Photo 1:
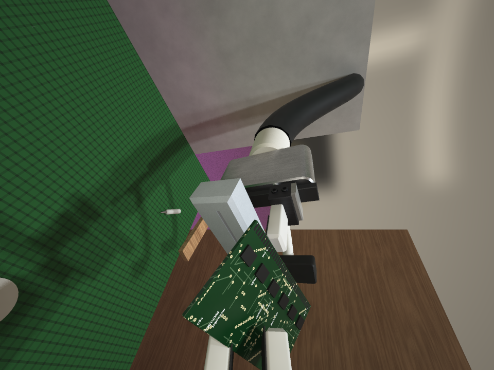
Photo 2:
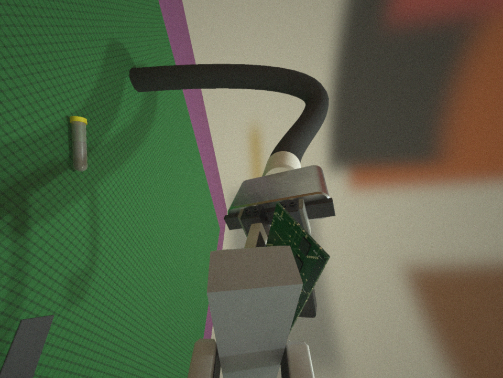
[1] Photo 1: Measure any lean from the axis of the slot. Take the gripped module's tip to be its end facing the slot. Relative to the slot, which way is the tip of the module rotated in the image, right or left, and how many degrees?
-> Right, 18 degrees
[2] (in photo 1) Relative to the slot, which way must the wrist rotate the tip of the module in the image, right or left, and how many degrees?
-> Left, 18 degrees
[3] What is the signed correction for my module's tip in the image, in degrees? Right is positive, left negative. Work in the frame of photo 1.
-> -18°
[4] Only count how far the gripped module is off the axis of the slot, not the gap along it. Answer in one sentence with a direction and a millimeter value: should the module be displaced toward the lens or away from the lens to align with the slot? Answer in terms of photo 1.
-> It should be displaced 13.8 mm away from the lens.
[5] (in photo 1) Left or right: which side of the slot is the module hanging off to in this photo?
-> right
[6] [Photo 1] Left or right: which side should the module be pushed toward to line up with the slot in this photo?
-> left
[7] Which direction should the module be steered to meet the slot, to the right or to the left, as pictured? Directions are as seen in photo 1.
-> It should be steered to the left.
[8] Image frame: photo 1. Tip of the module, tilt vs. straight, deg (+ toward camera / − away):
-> 11°
